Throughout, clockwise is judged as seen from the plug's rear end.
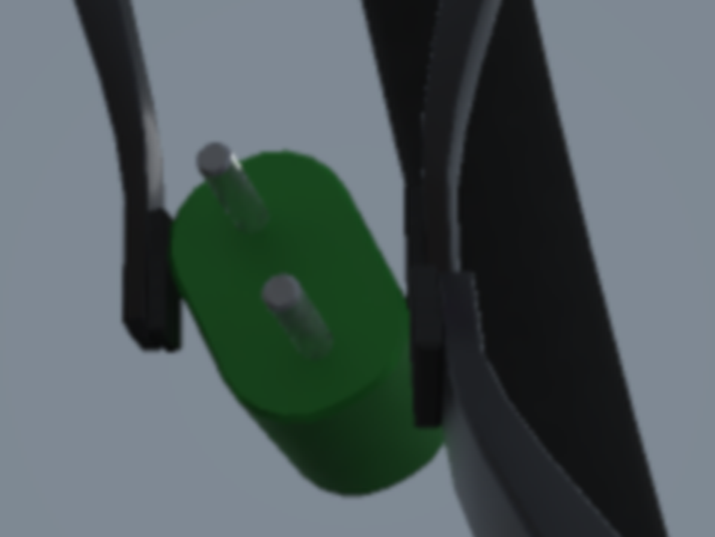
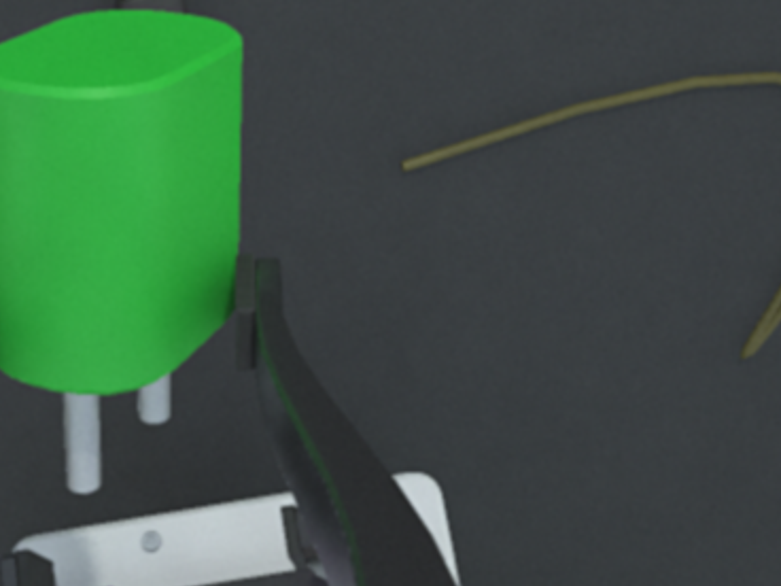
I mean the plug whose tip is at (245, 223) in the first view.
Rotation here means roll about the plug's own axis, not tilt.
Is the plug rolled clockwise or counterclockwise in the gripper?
Clockwise
